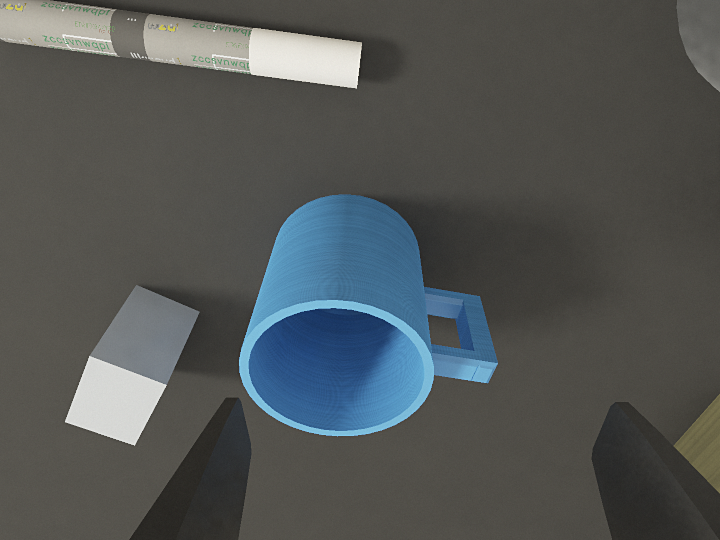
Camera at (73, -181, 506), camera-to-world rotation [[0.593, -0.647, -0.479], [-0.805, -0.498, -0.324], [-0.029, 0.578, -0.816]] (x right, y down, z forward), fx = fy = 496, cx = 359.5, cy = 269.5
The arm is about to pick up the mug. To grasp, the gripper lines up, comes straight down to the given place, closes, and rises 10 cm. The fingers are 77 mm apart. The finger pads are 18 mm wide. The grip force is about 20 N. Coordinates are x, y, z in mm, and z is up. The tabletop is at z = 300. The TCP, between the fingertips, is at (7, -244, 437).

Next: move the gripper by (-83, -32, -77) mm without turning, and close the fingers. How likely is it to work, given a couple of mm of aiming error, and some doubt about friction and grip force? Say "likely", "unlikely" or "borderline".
unlikely

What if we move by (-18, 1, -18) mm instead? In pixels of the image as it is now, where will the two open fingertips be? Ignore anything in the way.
(223, 398) and (514, 402)

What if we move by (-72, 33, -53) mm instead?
(97, 363) and (313, 365)

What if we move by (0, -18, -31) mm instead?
(326, 359) and (603, 362)

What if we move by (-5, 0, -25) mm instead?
(257, 354) and (550, 357)
